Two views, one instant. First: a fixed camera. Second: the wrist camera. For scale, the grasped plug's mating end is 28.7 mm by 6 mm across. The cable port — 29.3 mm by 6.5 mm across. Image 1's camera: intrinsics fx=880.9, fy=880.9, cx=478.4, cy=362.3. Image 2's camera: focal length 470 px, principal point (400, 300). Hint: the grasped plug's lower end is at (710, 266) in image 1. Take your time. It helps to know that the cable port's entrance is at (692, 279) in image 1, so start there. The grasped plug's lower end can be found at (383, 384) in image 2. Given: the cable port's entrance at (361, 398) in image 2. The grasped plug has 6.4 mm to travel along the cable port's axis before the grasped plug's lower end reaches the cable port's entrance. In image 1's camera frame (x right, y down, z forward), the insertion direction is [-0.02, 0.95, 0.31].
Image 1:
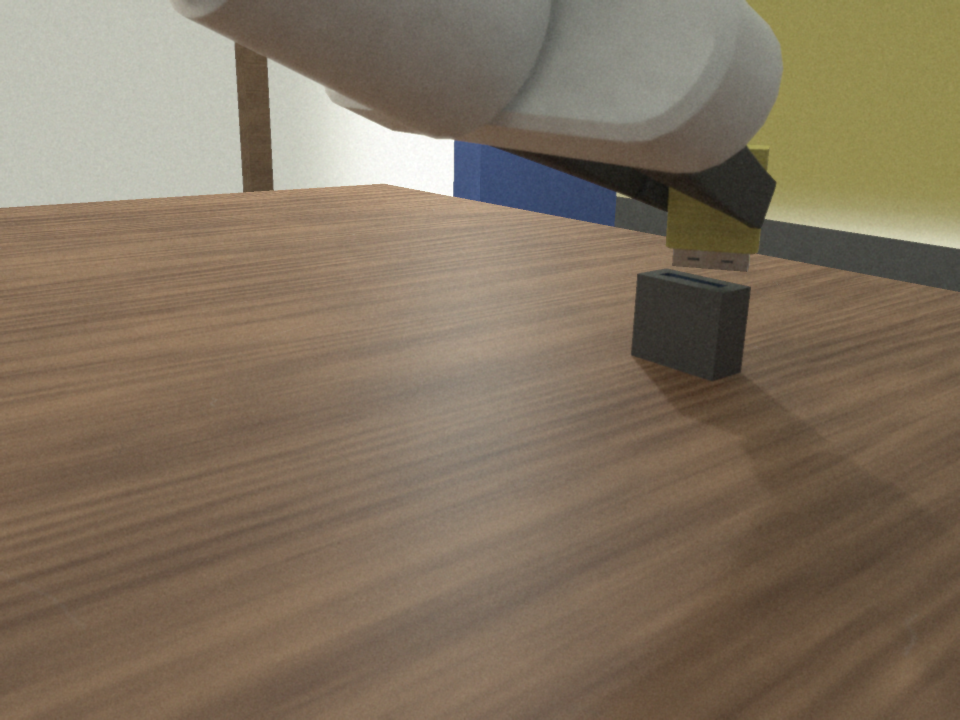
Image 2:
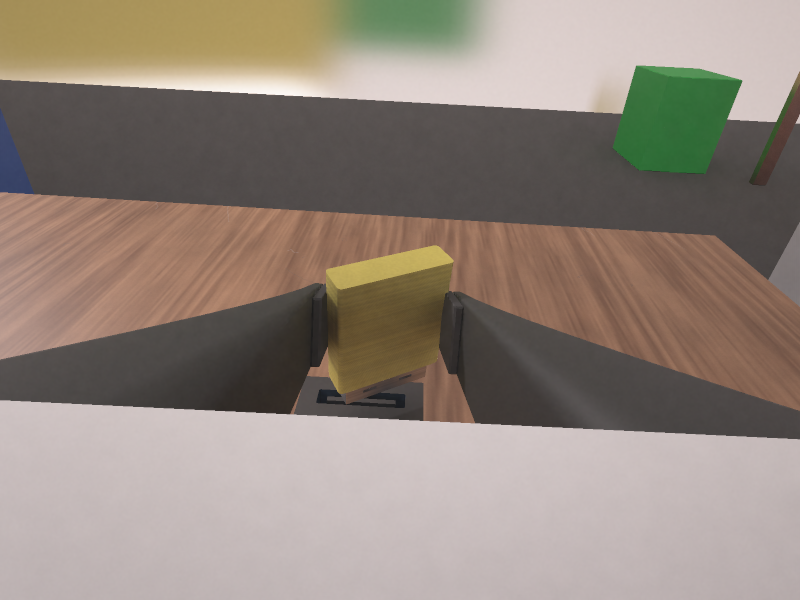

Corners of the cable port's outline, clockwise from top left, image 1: (658, 274), (668, 272), (728, 285), (718, 287)
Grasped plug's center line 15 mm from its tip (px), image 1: (713, 229)
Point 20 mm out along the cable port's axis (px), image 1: (697, 229)
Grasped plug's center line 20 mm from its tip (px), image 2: (386, 338)
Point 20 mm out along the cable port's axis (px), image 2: (361, 351)
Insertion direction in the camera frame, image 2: [-0.04, 0.84, 0.54]
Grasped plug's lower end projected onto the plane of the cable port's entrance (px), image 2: (382, 398)
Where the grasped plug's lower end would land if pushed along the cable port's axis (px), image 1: (708, 283)
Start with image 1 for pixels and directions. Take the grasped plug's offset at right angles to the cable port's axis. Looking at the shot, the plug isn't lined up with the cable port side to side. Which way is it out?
Right
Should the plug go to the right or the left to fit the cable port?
It should go to the left.
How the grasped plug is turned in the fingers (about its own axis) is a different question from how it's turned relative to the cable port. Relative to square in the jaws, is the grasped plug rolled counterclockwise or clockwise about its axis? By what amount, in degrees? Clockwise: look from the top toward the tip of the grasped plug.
28.2° counterclockwise
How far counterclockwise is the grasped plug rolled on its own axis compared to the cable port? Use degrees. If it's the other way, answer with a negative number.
30.5
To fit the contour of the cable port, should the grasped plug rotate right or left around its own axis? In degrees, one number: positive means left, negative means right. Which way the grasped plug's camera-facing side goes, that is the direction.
30.5
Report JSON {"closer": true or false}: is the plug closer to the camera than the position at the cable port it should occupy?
{"closer": true}
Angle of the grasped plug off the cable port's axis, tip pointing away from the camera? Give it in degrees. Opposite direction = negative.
4.7
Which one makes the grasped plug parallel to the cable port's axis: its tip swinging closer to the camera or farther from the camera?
Closer
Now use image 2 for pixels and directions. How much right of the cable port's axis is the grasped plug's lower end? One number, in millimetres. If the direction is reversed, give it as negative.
7
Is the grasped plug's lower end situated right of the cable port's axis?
Yes
